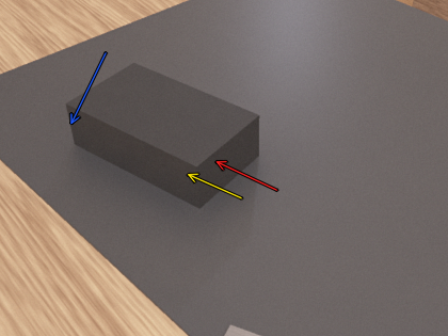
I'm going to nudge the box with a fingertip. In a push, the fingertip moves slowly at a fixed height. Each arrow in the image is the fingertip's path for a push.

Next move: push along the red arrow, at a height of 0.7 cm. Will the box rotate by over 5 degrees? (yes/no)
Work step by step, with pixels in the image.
The push goes from (277, 190) to (217, 161).
In the image, it goes mostly left.
The center of mass is at (164, 130). Projected to the push's height, it's at (165, 137).
The push's line passes through the center of mass.
Pushing left, through the center of mass, slides it with almost no turn.
Answer: no
